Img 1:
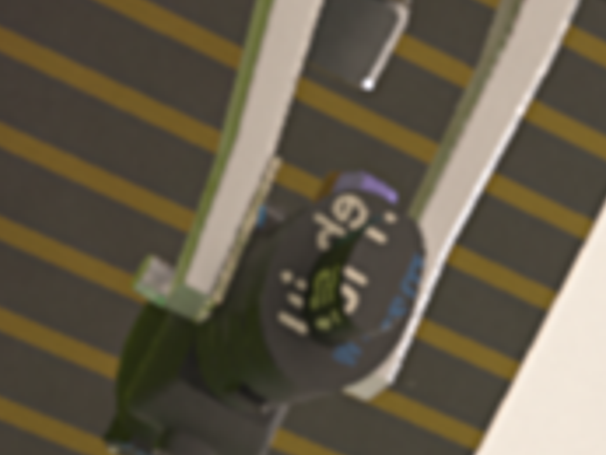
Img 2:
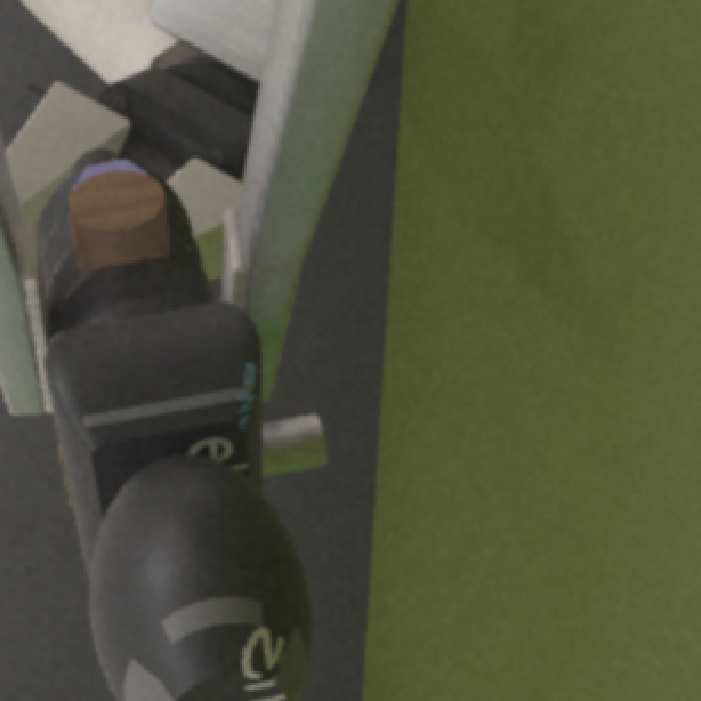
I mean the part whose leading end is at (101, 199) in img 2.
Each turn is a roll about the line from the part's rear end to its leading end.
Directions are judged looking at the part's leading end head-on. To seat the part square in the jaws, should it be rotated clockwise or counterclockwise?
counterclockwise
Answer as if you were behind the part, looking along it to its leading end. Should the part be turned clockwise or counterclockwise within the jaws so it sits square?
clockwise
